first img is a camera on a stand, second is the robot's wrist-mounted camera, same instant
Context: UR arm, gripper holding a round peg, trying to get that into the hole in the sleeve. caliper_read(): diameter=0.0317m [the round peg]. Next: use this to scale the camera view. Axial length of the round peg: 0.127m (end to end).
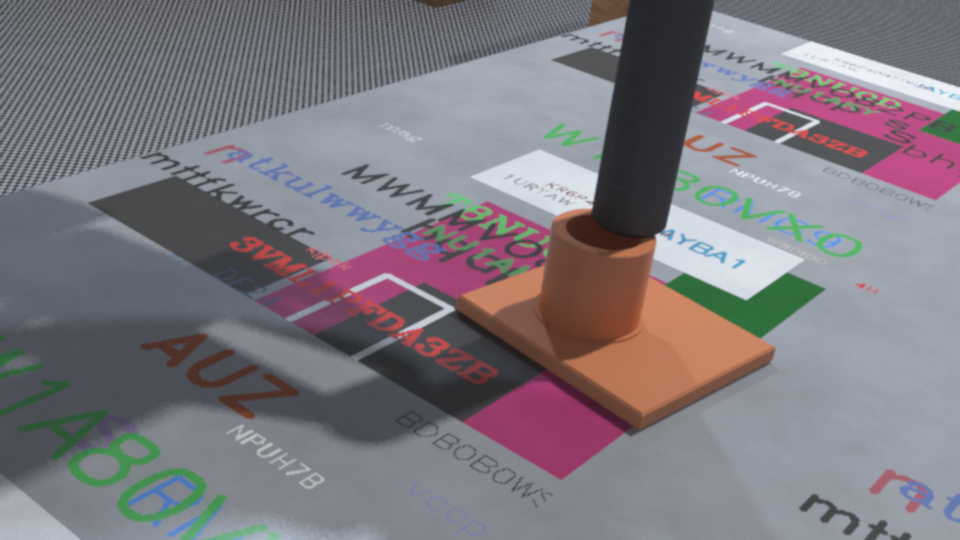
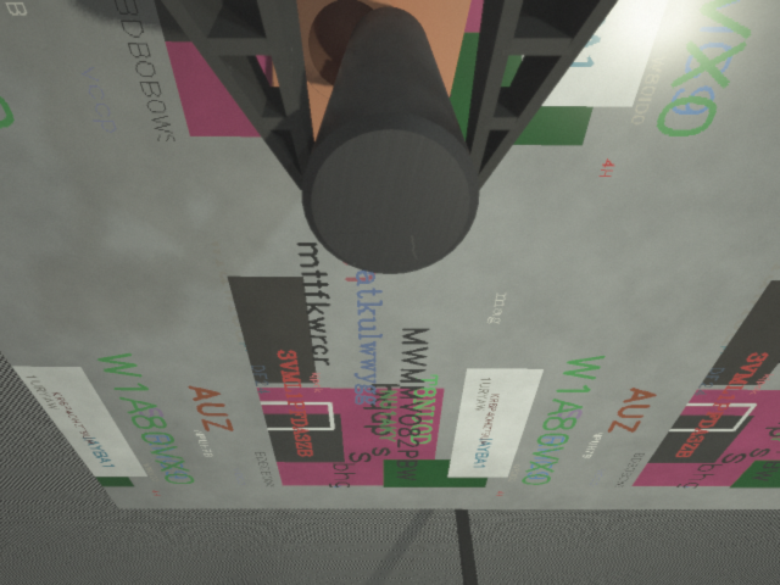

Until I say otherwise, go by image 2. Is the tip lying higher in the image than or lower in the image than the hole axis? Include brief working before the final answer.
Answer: Tip at (388, 53), hole at (349, 47)
Gap along the axis ≈ 0.1 mm
Pushed straight in, it lands at (388, 53)
Its miss has a component of 5.7 px down in the image
Scale that way ≈ 2.84 px/mm
Offset = 5.7 / 2.84 = 2.0 mm
Final answer: Lower

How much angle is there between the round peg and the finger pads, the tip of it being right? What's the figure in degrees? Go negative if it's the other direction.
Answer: 0
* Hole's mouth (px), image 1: (604, 231)
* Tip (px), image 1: (628, 222)
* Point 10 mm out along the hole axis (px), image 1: (608, 209)
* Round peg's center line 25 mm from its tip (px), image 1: (638, 167)
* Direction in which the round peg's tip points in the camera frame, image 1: [-0.12, 0.87, 0.47]
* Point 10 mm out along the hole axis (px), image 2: (347, 52)
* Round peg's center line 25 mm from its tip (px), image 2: (388, 68)
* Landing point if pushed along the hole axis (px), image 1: (628, 222)
